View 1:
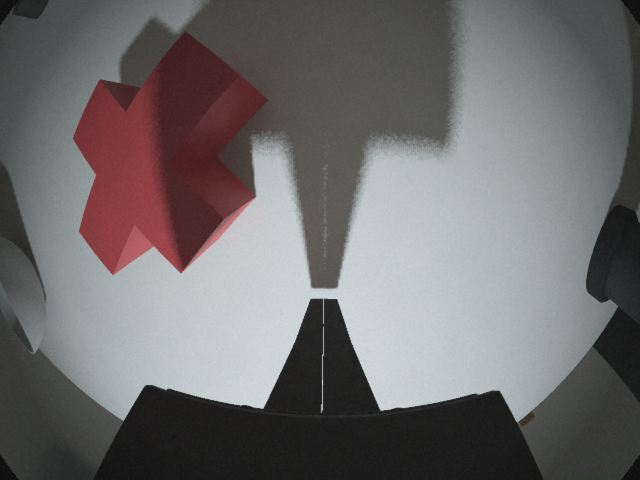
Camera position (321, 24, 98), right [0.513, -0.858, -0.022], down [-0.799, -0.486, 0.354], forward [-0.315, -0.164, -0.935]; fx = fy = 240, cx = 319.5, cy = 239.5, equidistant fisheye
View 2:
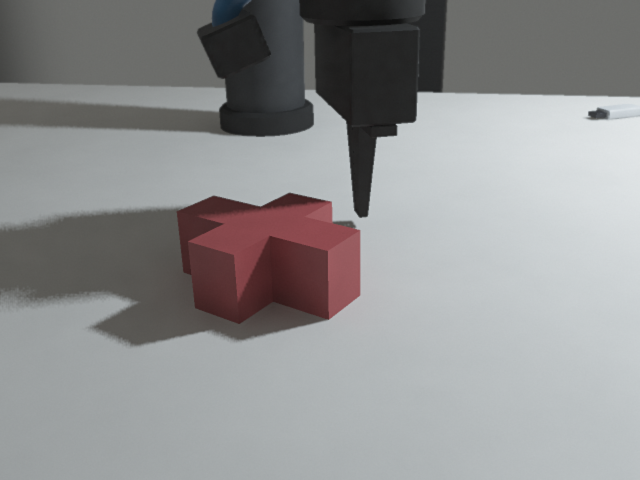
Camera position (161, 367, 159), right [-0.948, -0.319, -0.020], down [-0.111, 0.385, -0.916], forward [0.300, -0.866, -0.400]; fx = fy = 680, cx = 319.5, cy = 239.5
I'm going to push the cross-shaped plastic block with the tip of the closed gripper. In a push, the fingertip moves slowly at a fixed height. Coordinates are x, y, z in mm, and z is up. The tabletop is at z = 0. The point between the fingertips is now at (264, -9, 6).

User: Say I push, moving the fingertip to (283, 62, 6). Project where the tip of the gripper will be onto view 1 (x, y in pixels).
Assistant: (203, 191)

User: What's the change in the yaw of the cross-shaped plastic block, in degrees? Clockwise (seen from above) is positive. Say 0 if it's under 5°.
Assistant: 0
